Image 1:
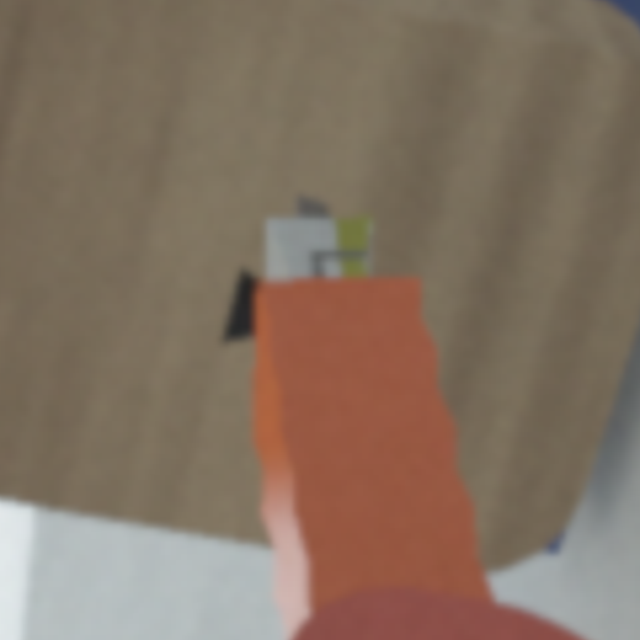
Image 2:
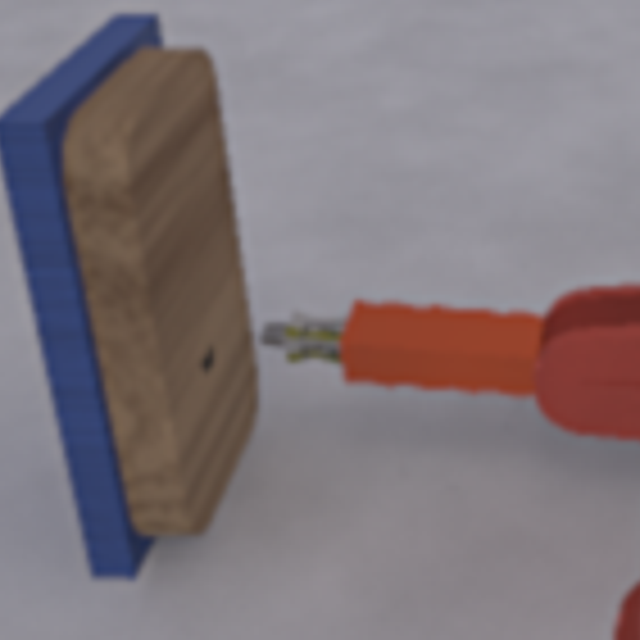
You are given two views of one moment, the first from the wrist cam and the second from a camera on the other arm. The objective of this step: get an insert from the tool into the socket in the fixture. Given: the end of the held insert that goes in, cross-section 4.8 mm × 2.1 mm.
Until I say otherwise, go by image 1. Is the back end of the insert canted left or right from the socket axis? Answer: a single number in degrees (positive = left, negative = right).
-1
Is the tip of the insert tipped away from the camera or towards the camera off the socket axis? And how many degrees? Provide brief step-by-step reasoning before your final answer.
If it were straight, the insert would be seen about 29° from end-on
It's seen about 32° from end-on
Its back end leans 32 - 29 = 3° away from the camera, so its tip points towards the camera
Answer: towards, 3 degrees
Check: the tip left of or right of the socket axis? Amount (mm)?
right, 4.6 mm
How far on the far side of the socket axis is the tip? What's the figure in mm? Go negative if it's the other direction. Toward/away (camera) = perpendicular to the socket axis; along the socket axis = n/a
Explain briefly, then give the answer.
Image 1: tip at [310, 223], socket at [251, 309]
Image 2: tip at [263, 334], socket at [208, 361]
Let g be the gap along the axis, d the offset away from image 1's camera, and s the offset to the right in image 1
s ≈ 4.6 mm
In image 1 it looks -5.2 mm out along the axis: 0.51 g + 0.86 d - 0.02 s = -5.2
In image 2 it looks 9.2 mm out along the axis: 0.95 g - 0.19 d + 0.25 s = 9.2
Solving: g = 6.5 mm, d = -9.8 mm
Answer: -9.8
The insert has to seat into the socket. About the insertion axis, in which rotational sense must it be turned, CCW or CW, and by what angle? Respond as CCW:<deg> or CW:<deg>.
CW:11
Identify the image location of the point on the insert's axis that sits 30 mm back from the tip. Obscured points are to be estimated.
[361, 501]
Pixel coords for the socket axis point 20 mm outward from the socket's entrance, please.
[268, 471]
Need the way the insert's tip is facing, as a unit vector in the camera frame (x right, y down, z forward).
[-0.04, -0.44, 0.90]
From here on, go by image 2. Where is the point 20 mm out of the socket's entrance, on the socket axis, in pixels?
[324, 363]
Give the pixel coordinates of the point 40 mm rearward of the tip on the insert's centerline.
[485, 351]
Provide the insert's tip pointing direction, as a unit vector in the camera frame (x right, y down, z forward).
[-0.99, -0.06, 0.08]
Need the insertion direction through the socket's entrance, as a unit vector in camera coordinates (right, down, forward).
[-1.00, -0.01, 0.06]
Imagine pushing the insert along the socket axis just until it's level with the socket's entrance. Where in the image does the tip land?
[227, 334]
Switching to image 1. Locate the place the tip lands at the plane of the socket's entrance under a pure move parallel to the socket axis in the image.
[303, 176]
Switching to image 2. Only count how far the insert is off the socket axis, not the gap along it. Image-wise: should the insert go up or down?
Down
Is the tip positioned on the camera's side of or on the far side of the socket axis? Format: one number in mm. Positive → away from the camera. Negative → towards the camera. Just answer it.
9.6
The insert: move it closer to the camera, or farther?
Closer
